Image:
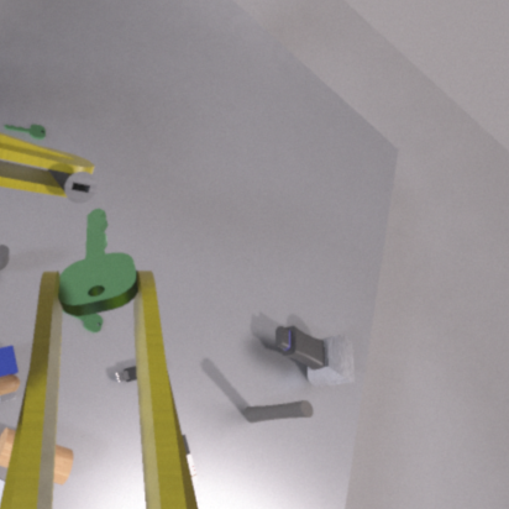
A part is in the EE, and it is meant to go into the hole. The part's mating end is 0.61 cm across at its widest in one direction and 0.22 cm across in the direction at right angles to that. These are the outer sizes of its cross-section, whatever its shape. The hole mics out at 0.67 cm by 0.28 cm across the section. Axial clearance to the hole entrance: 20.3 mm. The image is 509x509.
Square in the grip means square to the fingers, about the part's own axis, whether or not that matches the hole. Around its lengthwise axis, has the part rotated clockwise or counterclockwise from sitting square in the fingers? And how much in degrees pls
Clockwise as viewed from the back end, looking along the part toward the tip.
15° counterclockwise
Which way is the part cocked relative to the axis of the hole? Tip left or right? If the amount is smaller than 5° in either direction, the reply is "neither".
Right
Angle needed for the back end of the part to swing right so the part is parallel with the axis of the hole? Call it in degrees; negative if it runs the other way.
18
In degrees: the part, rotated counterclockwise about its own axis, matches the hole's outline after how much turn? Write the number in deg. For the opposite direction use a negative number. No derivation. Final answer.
-33
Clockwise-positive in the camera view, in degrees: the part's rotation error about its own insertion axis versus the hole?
-33°
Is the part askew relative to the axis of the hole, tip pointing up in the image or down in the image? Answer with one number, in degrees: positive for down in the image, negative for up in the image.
-3
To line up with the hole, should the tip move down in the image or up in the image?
Up
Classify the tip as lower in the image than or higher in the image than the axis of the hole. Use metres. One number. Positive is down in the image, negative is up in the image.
0.001
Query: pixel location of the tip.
x=97, y=211
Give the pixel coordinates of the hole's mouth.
x=80, y=187
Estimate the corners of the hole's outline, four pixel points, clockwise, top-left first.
x=73, y=182, x=90, y=185, x=88, y=192, x=71, y=189
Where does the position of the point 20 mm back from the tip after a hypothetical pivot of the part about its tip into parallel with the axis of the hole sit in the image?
x=120, y=237
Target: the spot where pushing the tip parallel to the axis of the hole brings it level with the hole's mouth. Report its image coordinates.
x=79, y=191
